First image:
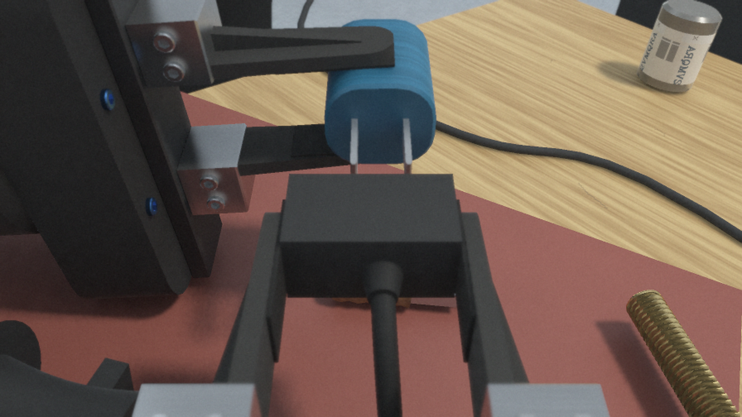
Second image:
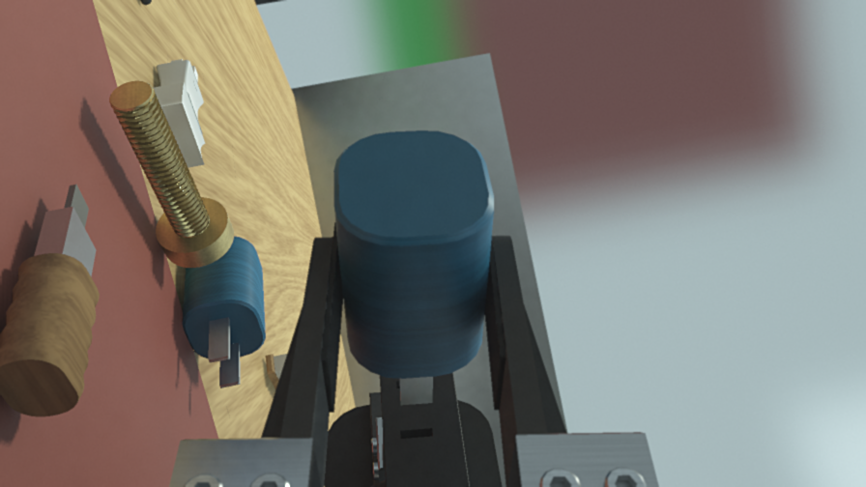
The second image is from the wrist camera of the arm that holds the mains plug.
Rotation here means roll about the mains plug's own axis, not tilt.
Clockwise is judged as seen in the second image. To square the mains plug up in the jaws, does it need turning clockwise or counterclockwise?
Clockwise
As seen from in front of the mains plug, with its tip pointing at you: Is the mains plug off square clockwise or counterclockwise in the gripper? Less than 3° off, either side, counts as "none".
Clockwise
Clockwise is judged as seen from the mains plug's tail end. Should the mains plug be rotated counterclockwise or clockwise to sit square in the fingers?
Clockwise
